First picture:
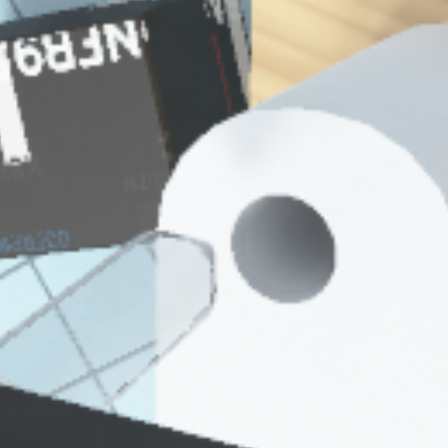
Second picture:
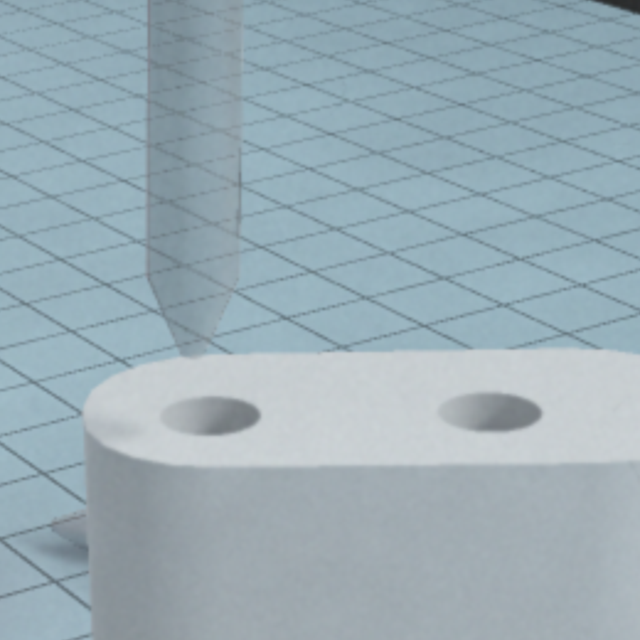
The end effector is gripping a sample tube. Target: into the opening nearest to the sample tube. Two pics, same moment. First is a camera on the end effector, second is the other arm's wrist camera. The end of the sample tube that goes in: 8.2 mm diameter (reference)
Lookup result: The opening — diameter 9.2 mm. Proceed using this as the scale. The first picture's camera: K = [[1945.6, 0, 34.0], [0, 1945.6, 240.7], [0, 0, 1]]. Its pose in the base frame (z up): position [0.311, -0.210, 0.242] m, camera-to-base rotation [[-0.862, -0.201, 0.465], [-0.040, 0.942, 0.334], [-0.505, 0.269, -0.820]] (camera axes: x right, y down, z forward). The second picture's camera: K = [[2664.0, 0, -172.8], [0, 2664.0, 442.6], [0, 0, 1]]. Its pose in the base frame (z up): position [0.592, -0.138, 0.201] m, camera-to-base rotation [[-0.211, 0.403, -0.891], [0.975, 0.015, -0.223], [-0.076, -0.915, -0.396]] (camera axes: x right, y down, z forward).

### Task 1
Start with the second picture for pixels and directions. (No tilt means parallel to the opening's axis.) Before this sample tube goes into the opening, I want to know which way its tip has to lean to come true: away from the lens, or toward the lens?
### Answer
Away from the lens

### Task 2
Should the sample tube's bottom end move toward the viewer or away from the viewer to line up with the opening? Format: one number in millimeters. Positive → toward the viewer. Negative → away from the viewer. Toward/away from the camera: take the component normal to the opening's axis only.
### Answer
-4

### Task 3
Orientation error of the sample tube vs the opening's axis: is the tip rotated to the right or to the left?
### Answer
Left

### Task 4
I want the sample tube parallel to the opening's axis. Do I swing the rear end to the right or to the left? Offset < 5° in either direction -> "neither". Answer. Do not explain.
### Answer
neither
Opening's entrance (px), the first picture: (283, 249)
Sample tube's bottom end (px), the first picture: (202, 252)
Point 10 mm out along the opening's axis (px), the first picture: (230, 285)
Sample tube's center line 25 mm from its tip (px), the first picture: (61, 367)
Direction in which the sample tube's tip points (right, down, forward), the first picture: [0.45, -0.30, 0.84]
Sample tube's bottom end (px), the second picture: (192, 355)
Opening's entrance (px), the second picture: (210, 415)
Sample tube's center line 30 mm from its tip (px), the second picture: (195, 21)
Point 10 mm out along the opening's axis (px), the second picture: (207, 313)
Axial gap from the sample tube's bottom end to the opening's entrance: 7 mm
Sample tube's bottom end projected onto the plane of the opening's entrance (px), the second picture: (194, 431)
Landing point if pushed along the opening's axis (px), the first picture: (242, 227)

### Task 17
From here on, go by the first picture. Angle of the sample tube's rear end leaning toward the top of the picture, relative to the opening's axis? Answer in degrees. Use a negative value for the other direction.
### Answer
-2

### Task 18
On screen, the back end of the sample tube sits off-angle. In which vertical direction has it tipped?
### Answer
Down
